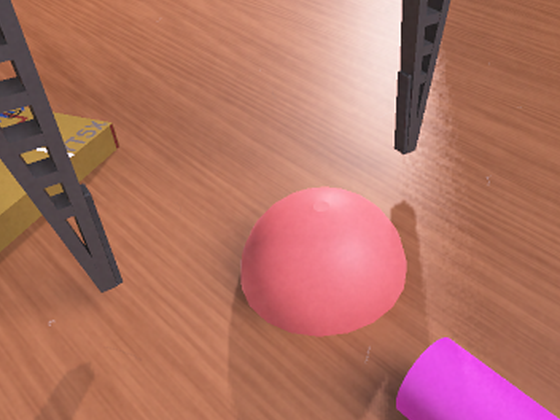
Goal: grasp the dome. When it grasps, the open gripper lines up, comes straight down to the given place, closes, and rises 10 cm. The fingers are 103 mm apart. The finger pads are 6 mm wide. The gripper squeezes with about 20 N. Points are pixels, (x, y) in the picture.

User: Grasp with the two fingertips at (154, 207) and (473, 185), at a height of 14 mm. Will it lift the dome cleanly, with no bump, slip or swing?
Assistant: No.
